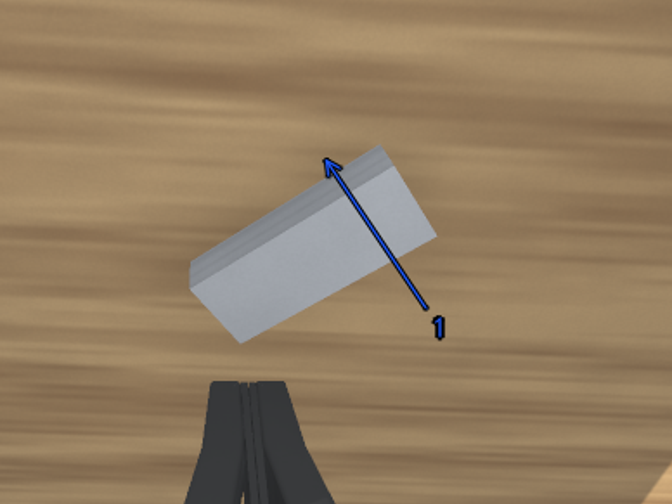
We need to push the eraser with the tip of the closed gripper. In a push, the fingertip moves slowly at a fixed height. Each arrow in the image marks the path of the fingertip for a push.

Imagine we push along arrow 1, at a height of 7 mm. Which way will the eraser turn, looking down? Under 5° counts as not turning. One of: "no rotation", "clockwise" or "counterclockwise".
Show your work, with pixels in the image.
The push goes from [426, 308] to [326, 160].
In the image, it goes mostly up.
The center of mass is at [306, 249].
The push's line passes right of the center of mass.
Pushing up, right of the center of mass, turns it counterclockwise.
Answer: counterclockwise
